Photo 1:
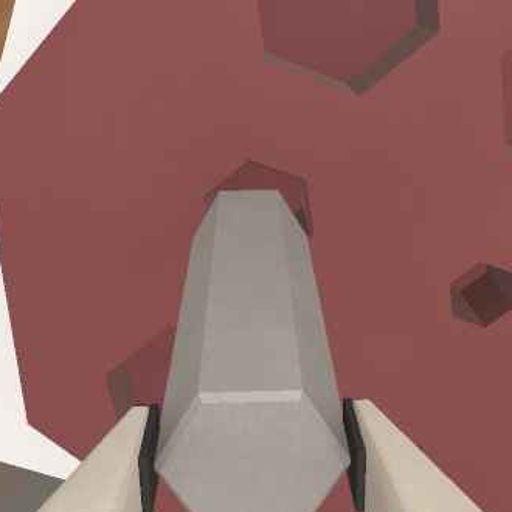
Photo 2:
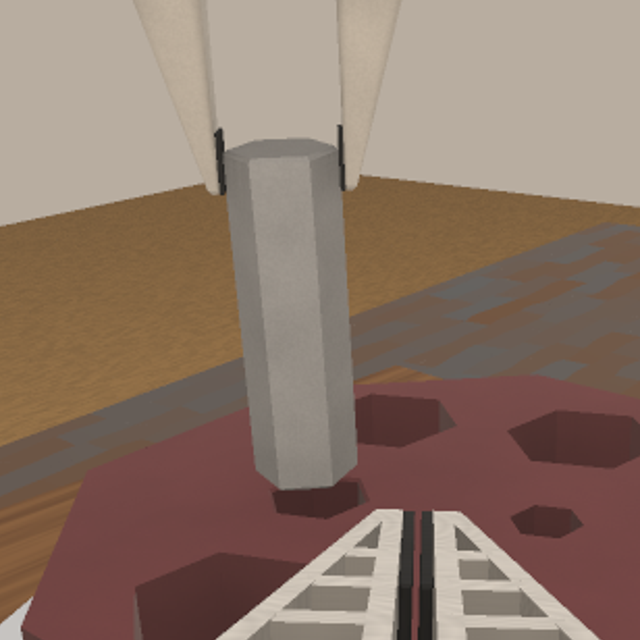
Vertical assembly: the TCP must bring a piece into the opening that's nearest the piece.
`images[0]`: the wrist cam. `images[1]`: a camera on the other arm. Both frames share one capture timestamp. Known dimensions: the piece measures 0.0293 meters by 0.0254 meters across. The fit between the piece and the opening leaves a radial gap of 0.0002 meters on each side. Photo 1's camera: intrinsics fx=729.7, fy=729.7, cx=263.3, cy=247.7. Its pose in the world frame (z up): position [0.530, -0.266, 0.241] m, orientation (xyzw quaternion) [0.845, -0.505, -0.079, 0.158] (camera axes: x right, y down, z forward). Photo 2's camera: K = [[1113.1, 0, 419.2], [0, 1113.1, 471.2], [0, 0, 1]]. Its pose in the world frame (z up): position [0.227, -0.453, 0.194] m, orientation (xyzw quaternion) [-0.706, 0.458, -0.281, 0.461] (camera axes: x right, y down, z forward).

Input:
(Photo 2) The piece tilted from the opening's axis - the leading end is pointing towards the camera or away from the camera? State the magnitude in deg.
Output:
3° away
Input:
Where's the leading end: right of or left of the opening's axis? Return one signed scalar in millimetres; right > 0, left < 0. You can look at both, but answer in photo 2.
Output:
-2.7
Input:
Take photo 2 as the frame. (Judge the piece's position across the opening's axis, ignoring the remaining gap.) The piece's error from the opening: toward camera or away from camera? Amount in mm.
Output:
Toward camera, 1.9 mm.
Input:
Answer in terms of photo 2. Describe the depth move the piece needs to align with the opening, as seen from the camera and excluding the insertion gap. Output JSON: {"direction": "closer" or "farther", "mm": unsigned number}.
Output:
{"direction": "farther", "mm": 1.9}
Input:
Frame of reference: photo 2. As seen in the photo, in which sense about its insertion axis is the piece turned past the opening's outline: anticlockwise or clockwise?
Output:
anticlockwise
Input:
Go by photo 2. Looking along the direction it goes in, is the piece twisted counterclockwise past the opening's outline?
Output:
Yes.
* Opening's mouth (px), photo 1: [259, 216]
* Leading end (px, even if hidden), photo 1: [249, 235]
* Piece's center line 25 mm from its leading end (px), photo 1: [250, 276]
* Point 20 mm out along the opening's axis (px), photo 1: [260, 241]
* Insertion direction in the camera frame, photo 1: [-0.03, -0.35, 0.94]
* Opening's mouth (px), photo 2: [318, 495]
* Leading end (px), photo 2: [307, 470]
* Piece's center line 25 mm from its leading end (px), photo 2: [300, 390]
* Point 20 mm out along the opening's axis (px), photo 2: [314, 432]
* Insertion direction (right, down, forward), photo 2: [0.03, 0.91, 0.42]
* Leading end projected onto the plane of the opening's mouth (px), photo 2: [309, 498]
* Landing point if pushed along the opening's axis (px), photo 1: [249, 224]
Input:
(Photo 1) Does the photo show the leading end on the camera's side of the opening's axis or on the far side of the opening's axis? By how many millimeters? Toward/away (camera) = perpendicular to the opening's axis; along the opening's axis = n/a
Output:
2.0 mm to the far side
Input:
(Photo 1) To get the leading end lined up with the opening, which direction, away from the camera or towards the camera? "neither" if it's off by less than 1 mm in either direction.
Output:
Towards
